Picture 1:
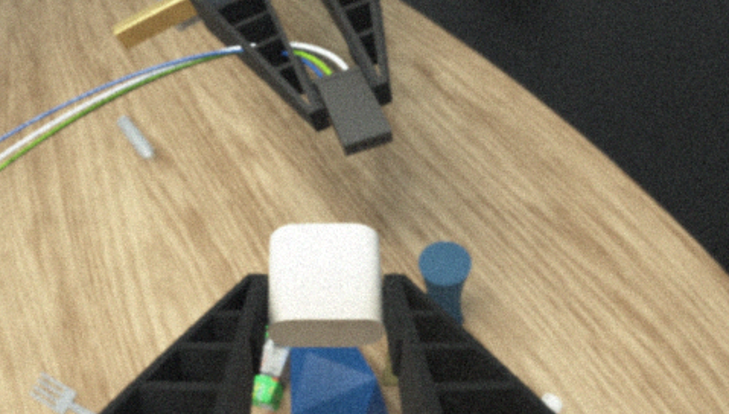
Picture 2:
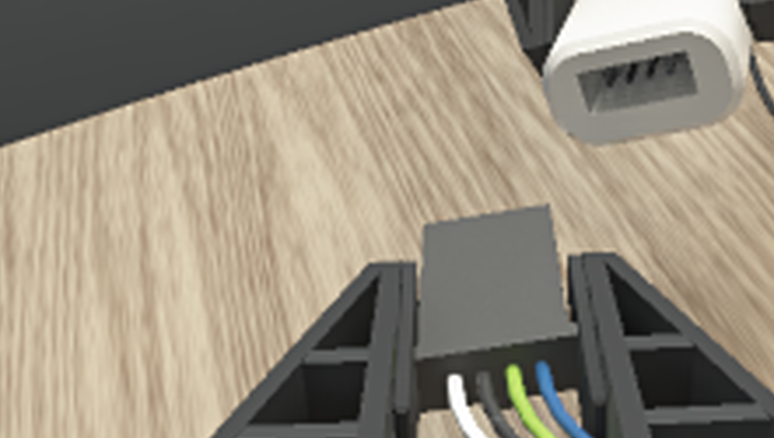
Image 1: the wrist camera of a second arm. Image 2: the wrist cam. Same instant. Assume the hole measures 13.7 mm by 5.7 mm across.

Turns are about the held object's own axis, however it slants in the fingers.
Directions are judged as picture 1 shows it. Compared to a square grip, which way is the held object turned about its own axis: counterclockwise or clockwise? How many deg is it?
7° clockwise

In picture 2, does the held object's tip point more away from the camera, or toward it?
Away
